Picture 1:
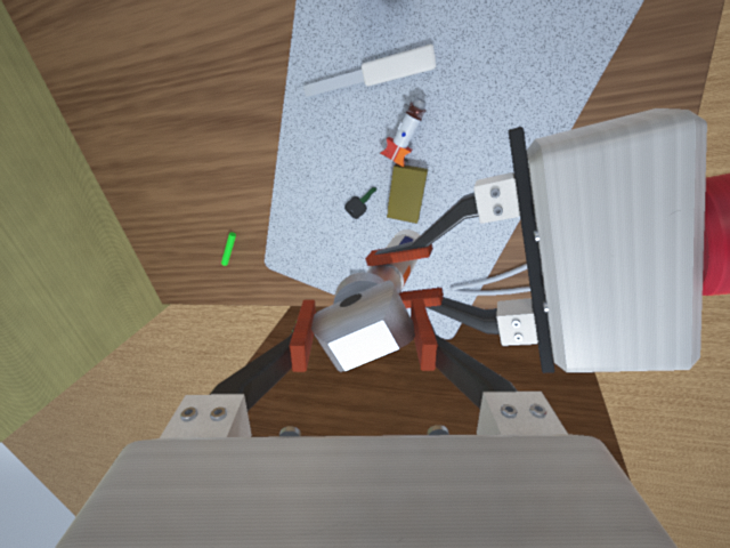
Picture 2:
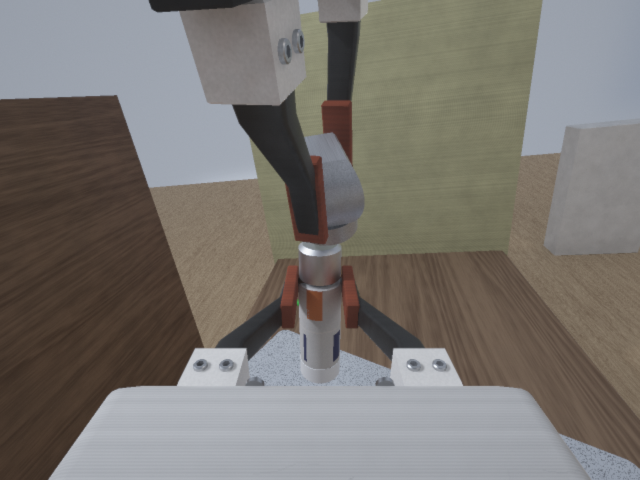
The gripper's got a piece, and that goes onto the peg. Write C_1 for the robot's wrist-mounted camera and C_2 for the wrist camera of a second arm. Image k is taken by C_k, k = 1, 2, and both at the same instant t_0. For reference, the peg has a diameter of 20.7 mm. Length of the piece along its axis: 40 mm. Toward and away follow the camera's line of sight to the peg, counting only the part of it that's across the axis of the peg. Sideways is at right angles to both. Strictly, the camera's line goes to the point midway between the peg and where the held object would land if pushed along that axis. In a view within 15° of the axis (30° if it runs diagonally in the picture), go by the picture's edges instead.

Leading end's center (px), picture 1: (363, 298)
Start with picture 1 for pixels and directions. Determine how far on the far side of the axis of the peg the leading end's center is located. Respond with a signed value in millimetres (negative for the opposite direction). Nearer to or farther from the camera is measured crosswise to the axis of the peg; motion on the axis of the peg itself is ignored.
-1.4
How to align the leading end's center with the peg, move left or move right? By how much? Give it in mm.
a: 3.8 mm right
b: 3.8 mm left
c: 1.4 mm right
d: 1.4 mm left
a
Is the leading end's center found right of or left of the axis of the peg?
Left
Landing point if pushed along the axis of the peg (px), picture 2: (327, 241)
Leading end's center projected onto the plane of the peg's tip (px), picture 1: (368, 290)
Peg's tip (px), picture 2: (319, 243)
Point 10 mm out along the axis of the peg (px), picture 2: (319, 223)
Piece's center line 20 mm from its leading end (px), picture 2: (324, 190)
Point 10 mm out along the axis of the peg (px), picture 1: (367, 306)
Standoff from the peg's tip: 8.2 mm
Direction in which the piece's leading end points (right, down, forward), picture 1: [-0.01, -0.41, 0.91]
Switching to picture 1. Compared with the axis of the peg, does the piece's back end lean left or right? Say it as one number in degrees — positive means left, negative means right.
-16.4
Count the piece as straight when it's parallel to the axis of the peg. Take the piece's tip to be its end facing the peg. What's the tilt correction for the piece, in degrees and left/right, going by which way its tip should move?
16.4° right
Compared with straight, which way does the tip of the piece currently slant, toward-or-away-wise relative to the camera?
Away from the camera
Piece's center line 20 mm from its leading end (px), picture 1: (363, 319)
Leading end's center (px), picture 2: (327, 225)
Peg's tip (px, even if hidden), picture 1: (373, 296)
